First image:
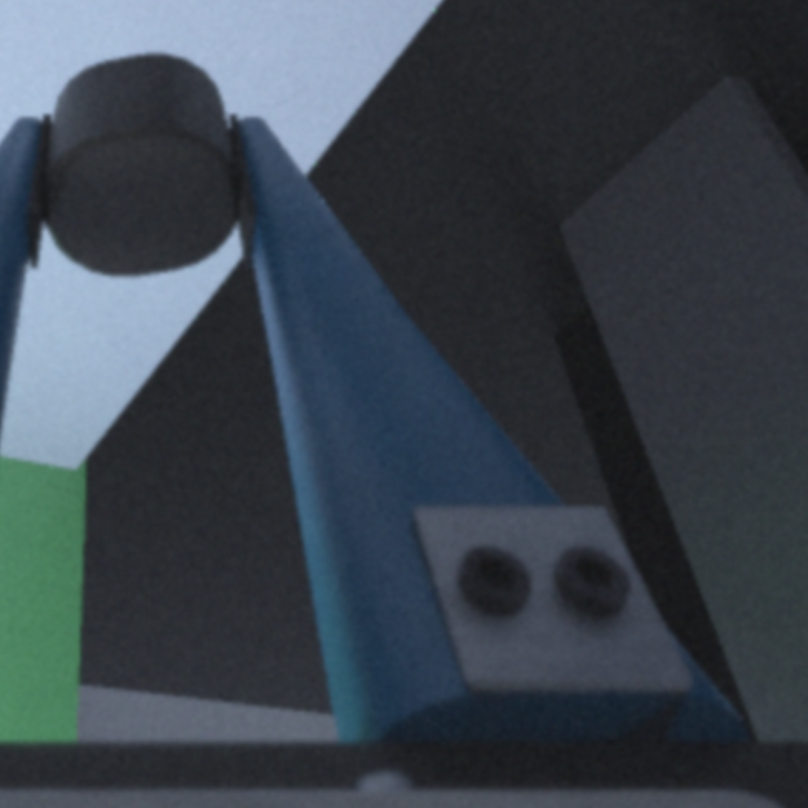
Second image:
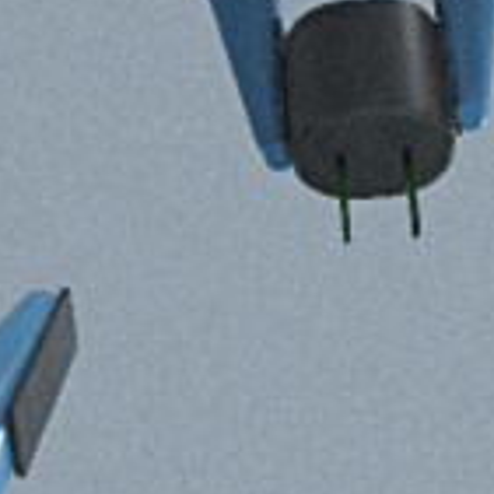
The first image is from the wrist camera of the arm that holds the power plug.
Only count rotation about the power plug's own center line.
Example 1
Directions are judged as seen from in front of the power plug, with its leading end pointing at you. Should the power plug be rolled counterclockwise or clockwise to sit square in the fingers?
Counterclockwise
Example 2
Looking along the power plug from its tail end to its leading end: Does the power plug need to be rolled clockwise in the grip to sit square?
Yes
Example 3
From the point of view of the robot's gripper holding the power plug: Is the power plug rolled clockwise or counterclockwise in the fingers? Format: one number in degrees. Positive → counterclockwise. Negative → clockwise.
11
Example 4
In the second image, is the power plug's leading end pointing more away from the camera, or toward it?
Toward
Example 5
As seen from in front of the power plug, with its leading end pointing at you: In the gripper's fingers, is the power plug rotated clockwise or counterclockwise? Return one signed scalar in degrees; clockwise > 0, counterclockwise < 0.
11
